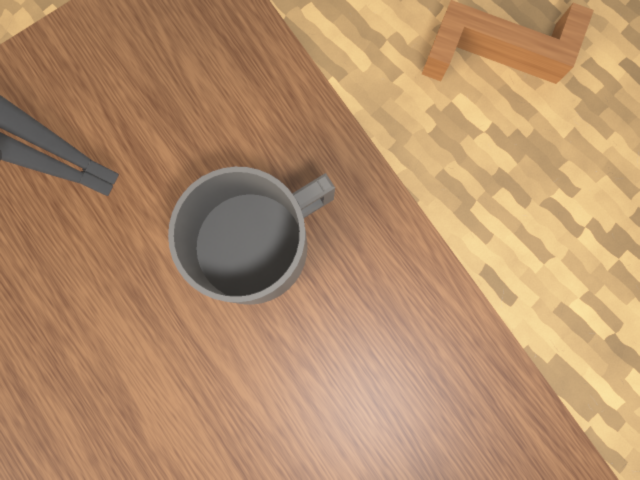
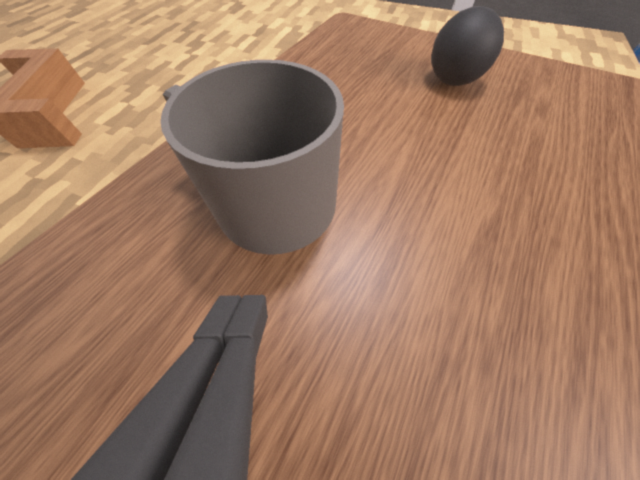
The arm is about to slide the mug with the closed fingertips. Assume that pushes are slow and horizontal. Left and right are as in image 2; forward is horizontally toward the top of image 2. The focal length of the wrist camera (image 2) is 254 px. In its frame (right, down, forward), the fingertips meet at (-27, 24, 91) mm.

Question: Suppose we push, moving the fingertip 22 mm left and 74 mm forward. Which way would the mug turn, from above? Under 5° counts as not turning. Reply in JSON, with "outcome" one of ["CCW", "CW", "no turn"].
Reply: {"outcome": "CW"}
